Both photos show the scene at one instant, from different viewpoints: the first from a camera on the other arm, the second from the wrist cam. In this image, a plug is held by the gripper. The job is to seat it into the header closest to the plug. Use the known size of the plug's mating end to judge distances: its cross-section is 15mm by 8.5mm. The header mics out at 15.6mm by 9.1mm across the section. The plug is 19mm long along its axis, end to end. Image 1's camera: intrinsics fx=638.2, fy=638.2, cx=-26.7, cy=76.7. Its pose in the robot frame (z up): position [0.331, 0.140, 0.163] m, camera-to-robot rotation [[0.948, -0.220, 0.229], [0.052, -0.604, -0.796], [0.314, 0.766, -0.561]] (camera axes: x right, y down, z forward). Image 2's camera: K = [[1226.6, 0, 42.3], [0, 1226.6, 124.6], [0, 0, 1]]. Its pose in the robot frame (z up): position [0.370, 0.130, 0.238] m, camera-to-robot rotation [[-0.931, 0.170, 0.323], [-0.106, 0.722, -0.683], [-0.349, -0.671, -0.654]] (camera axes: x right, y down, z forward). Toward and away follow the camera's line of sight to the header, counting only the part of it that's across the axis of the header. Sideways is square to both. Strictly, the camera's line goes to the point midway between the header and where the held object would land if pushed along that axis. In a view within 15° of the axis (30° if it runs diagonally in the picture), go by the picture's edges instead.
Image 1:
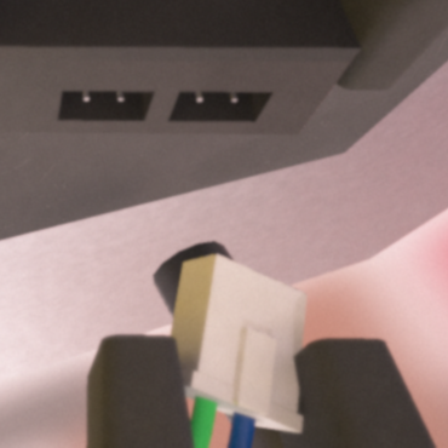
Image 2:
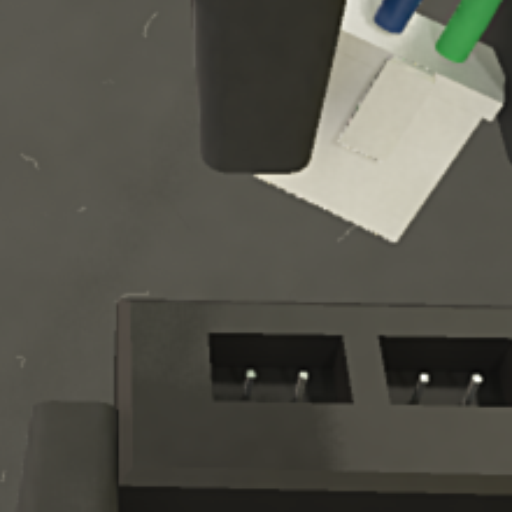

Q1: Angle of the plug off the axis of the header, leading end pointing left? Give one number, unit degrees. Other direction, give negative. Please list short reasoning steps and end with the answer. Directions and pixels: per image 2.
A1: Leading end at (328, 185)
10 mm back along its center line: (375, 109)
If it were straight, that would be at (344, 114)
The difference has a component of 28.8 px right
At about 11.06 px/mm, that's 28.8 / 11.06 = 2.6 mm
Its rear end leans asin(2.6 / 10) = 15° that way, so its leading end points left
So: 15
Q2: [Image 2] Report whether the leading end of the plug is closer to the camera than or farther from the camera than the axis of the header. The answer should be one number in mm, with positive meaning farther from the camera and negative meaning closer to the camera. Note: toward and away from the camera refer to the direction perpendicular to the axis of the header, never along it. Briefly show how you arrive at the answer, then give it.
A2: Image 2: leading end at (328, 185), header at (279, 367)
Image 1: leading end at (243, 275), header at (218, 107)
Let g be the gap along the axis, d the offset away from image 2's camera, and s the offset to the right in image 2
s ≈ 0.8 mm
In image 2 it looks 18.4 mm out along the axis: 0.55 g + 0.83 d = 18.4
In image 1 it looks 25.3 mm out along the axis: 0.84 g + 0.42 d - 0.34 s = 25.3
Solving: g = 29.0 mm, d = 3.0 mm
So: 3.0
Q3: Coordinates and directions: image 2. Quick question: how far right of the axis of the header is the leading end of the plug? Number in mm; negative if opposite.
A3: 0.8
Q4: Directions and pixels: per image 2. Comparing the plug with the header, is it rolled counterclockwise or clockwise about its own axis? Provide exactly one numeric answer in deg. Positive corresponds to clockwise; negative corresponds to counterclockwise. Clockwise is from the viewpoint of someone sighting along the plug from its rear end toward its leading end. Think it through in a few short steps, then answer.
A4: Across its leading end, its midline runs from (259, 152) to (398, 218)
Matched to the header, that would run from (258, 167) to (397, 202)
So it's rolled about 19° clockwise
So: 19
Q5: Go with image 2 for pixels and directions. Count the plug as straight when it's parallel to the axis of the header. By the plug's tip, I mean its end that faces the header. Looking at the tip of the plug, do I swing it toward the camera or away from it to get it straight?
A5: Away
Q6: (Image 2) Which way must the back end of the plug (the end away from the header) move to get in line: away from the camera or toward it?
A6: Toward it
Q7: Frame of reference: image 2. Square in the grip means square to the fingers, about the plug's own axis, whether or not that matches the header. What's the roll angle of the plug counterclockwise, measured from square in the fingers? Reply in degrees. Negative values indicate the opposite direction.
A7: -18
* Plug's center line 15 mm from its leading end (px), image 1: (229, 380)
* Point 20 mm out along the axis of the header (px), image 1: (246, 213)
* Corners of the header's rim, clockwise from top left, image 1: (179, 91), (273, 91), (255, 122), (167, 121)
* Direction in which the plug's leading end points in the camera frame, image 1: [0.33, -0.83, 0.46]
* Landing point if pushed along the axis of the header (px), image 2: (290, 347)
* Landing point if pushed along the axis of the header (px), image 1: (205, 115)
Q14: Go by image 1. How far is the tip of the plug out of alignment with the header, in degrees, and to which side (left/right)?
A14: 19 degrees, right
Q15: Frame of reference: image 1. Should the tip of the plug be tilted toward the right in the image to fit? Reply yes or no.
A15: no
